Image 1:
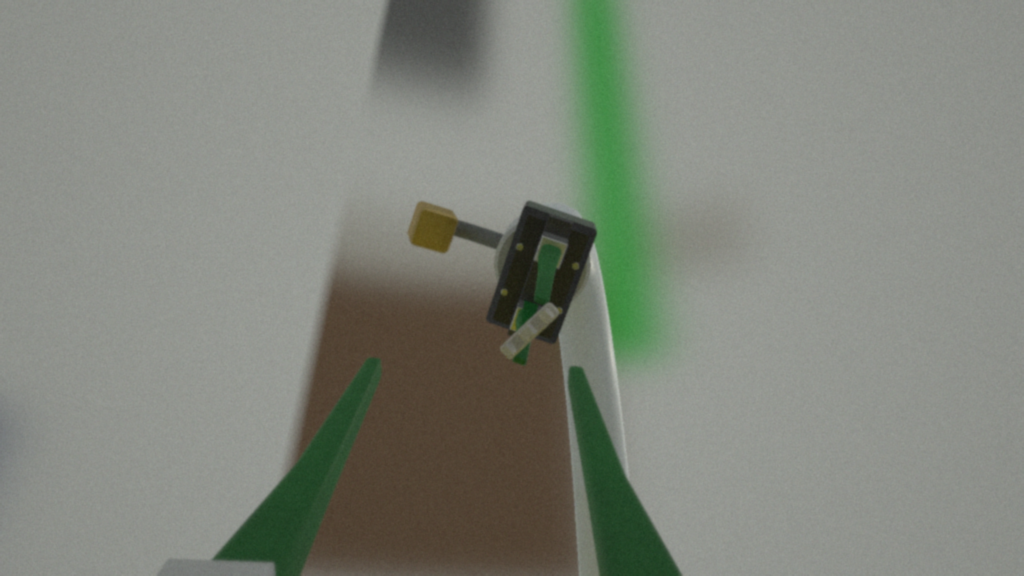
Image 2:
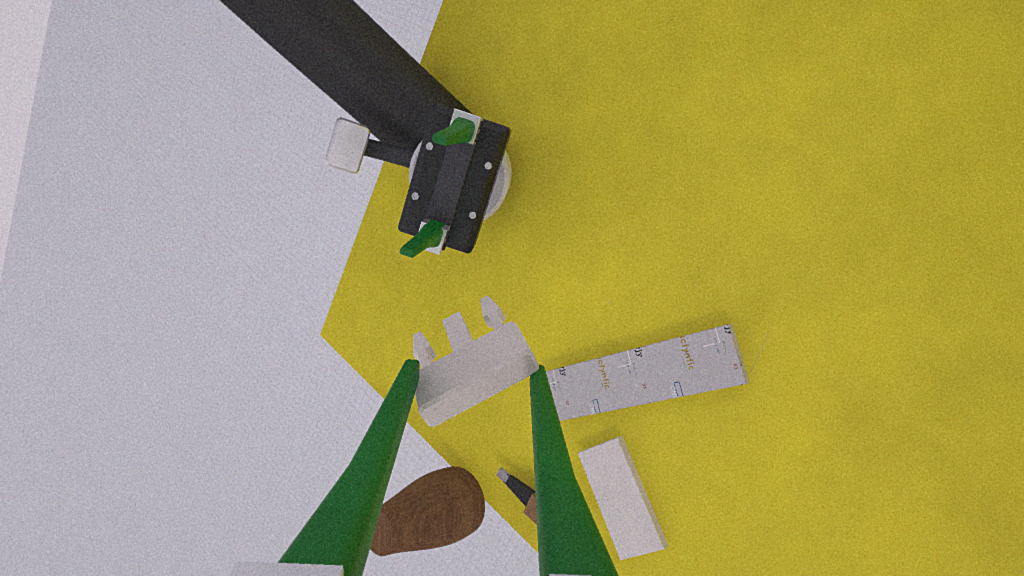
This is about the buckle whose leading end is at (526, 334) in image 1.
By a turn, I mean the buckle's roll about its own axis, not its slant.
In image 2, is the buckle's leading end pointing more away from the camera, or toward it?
Away
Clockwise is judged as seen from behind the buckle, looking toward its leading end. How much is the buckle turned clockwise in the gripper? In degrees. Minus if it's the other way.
-27
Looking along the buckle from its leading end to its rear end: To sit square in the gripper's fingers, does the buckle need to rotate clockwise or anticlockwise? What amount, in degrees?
Anticlockwise, 27 deg
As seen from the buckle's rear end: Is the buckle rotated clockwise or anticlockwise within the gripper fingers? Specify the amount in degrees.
Anticlockwise, 27 deg
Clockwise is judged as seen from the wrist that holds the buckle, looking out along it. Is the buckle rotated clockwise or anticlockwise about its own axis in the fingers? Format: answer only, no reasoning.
Anticlockwise
